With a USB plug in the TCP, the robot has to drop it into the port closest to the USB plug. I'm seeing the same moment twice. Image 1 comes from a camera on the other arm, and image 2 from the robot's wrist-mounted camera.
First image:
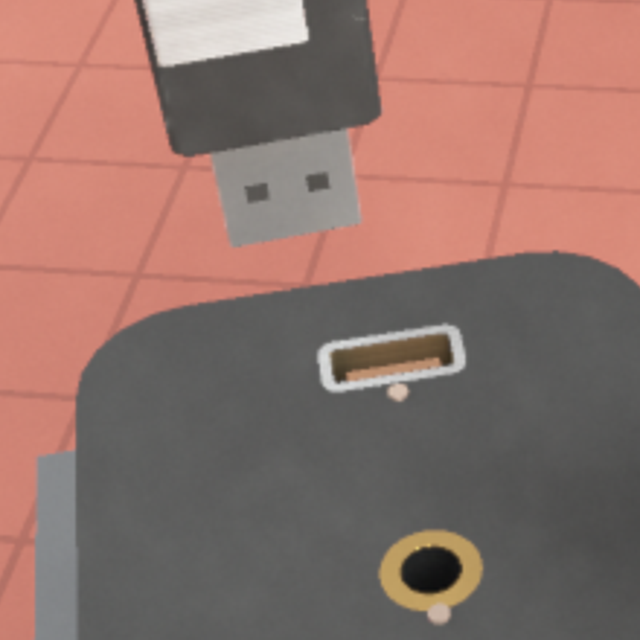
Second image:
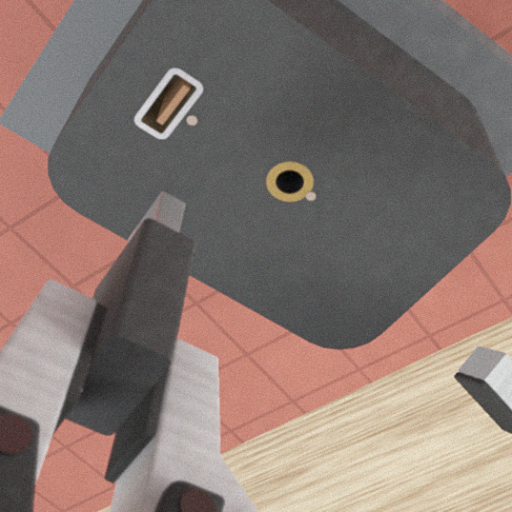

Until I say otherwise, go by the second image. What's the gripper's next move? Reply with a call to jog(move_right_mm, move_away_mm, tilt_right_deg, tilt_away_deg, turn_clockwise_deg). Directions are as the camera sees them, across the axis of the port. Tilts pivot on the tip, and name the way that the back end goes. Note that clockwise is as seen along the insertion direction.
jog(-3.7, -8.7, 0, 0, 3)
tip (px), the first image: [293, 222]
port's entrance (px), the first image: [391, 357]
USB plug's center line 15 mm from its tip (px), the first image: [267, 83]
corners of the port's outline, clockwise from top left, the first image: [328, 351], [448, 331], [455, 365], [333, 384]
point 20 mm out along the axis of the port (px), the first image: [369, 206]
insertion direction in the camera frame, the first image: [0.05, 0.68, 0.73]
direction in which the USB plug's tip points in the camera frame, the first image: [0.05, 0.68, 0.73]
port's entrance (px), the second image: [168, 104]
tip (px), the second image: [156, 221]
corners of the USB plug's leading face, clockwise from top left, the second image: [162, 189], [186, 202], [151, 250], [127, 238]
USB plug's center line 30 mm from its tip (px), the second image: [122, 349]
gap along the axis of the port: 25 mm
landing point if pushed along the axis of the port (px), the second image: [176, 148]
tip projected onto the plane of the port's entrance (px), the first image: [329, 412]
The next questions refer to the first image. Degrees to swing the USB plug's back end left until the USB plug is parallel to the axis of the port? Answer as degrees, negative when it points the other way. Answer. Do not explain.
0.0
